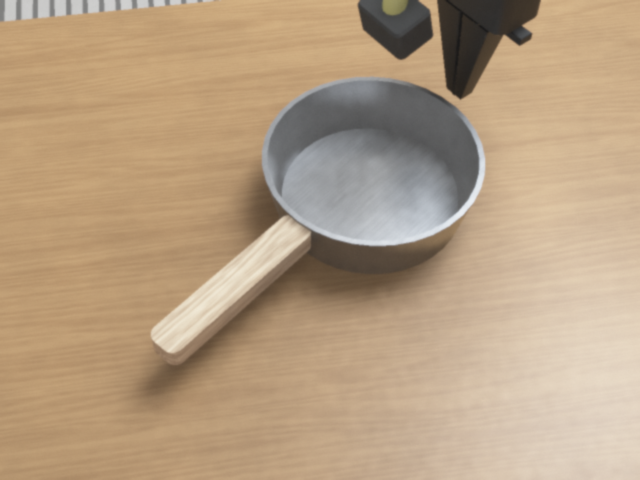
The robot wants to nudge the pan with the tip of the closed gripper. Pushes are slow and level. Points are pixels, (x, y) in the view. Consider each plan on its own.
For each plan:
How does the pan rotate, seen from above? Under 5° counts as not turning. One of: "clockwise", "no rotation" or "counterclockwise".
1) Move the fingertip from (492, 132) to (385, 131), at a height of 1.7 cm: counterclockwise
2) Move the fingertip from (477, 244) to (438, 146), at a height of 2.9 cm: counterclockwise
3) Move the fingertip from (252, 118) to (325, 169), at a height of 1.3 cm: no rotation
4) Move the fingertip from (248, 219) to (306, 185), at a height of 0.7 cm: clockwise
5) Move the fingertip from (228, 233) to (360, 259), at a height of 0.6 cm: counterclockwise
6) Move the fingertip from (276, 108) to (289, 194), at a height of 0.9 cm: counterclockwise
